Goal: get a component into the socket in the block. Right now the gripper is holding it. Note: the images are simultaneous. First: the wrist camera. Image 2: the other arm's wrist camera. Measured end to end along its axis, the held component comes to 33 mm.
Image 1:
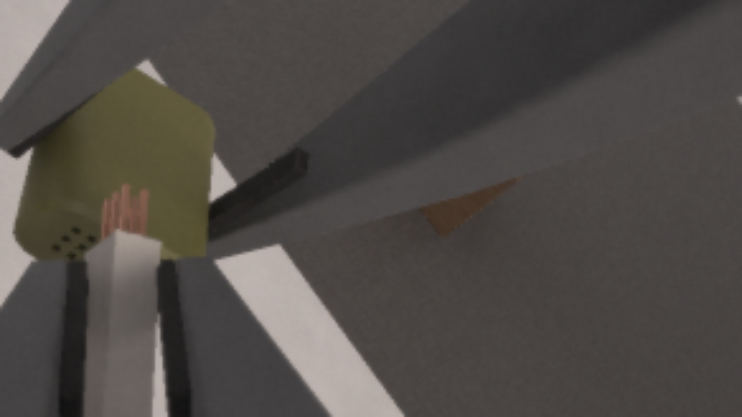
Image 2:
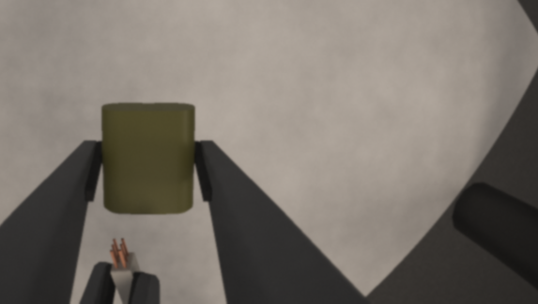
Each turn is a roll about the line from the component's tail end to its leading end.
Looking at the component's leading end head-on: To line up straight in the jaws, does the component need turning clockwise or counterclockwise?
clockwise
